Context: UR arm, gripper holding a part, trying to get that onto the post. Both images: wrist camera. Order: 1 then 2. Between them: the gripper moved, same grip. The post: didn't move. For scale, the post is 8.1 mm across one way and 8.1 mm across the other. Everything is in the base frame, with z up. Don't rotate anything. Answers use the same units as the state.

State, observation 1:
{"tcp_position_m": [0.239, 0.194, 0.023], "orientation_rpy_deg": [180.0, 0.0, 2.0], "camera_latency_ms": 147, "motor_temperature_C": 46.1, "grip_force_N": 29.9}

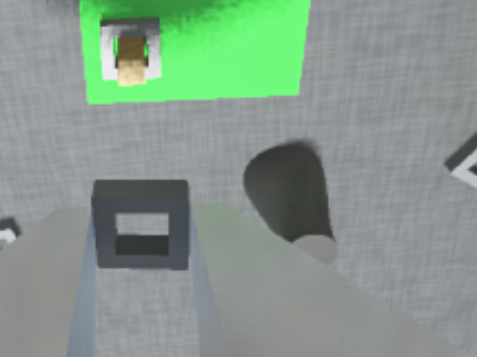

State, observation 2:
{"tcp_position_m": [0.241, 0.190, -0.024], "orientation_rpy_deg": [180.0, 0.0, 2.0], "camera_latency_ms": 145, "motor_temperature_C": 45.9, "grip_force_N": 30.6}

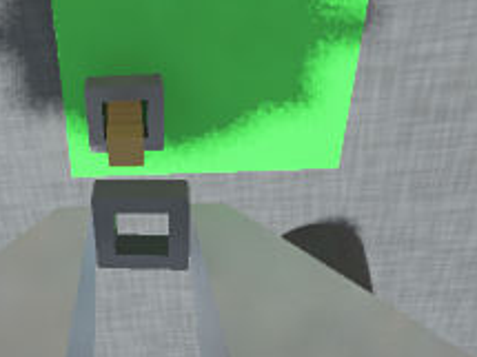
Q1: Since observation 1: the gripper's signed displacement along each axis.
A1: [0.002, -0.004, -0.047]
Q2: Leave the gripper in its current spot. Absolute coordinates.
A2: [0.241, 0.190, -0.024]
